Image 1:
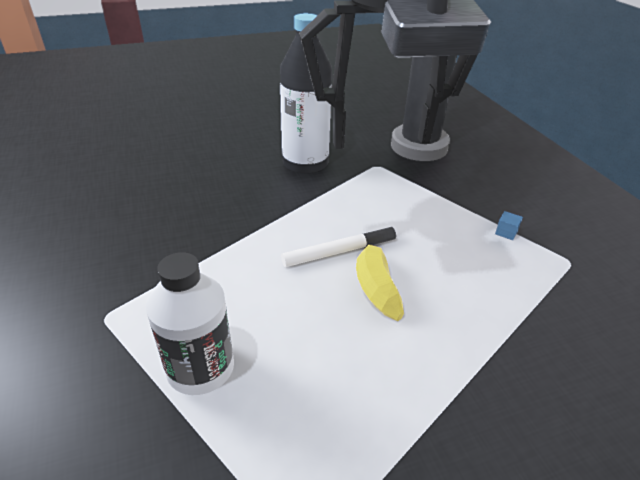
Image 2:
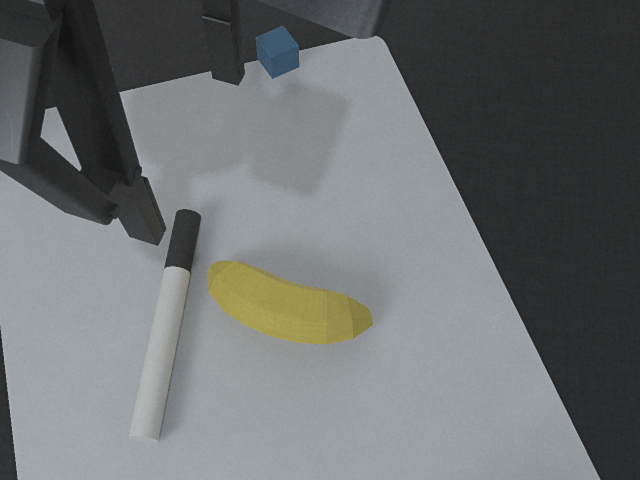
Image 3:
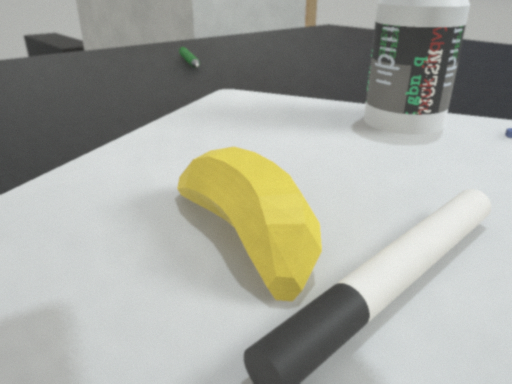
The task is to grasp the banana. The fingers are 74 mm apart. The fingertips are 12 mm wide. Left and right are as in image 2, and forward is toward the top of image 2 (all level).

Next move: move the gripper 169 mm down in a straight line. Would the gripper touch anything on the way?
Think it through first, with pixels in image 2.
Path of the gripper's tip: (191, 149) to (231, 306)
Height above the table: 155 mm to -13 mm
After 157 mm, a finger hits the table at (213, 359).
Answer: Yes.
